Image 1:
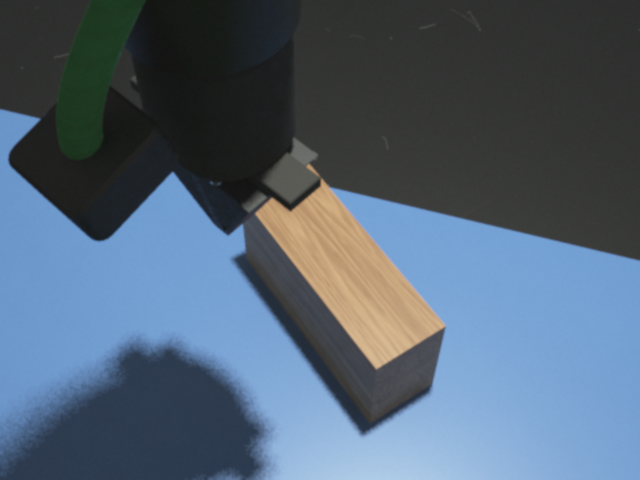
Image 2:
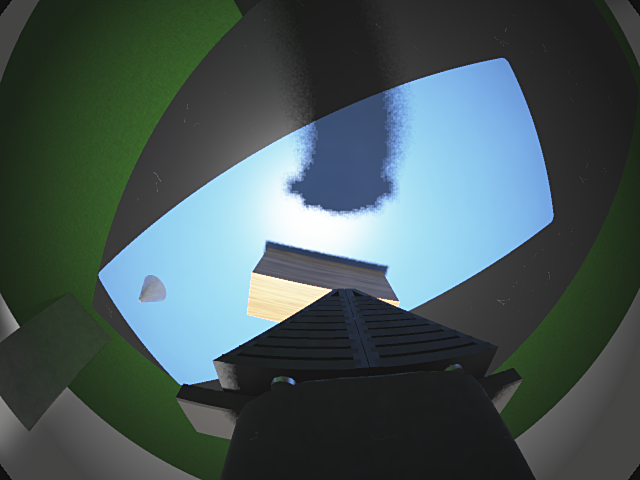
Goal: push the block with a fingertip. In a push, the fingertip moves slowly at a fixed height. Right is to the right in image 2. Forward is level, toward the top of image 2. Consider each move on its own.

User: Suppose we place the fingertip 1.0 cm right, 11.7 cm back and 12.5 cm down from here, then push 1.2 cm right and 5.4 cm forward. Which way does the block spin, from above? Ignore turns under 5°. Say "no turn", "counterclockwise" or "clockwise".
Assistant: counterclockwise

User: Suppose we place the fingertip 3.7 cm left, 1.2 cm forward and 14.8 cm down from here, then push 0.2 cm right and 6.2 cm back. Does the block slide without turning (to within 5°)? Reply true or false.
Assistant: false

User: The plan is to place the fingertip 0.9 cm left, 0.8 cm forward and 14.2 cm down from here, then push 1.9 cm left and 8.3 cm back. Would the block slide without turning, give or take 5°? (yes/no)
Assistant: no

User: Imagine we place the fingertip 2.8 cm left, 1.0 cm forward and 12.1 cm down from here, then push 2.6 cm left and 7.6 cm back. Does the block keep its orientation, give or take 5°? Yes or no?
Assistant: No

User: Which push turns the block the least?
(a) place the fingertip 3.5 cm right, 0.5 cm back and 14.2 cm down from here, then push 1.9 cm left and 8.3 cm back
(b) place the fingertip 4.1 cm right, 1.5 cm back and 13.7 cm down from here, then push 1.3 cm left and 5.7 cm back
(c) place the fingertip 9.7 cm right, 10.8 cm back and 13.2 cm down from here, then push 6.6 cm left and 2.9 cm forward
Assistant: (c)

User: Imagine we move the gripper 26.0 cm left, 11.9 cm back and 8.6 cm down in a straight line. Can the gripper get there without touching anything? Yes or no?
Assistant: Yes
